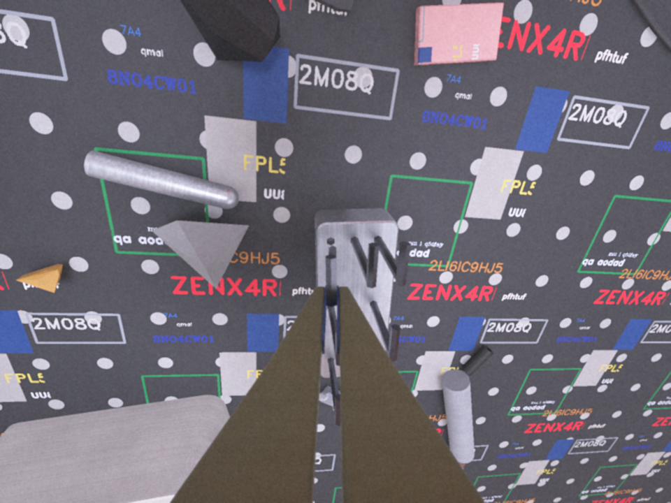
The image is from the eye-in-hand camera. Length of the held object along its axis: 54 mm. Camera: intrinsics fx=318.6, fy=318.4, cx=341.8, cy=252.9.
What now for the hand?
Swing the held object's back end 6° to the right and 4° further from the camera, pivoting on its tip. Then push it straight in.

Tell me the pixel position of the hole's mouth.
[330, 241]

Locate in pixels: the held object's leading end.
[332, 249]

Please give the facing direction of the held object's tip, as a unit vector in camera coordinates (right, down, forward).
[-0.02, -0.39, 0.92]

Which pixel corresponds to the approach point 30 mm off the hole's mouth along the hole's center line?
[336, 266]

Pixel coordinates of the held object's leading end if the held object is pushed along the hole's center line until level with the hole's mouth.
[330, 241]
